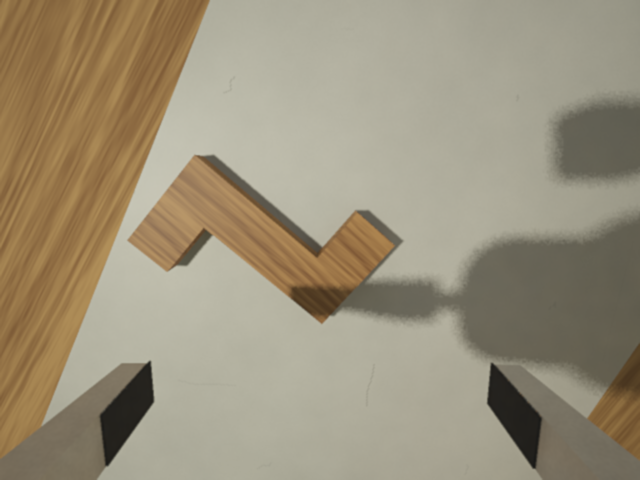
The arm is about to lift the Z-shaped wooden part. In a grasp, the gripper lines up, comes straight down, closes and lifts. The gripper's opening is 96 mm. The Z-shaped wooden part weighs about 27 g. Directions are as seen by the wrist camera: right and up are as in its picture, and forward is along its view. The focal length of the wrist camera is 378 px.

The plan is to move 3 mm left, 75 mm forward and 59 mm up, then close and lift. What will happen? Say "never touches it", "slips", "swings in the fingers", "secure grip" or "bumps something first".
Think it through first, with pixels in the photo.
Open fingertips: (215, 201) and (413, 202)
Their height above the table: 5 mm
Way in: a finger hits the Z-shaped wooden part at (212, 216).
Answer: bumps something first
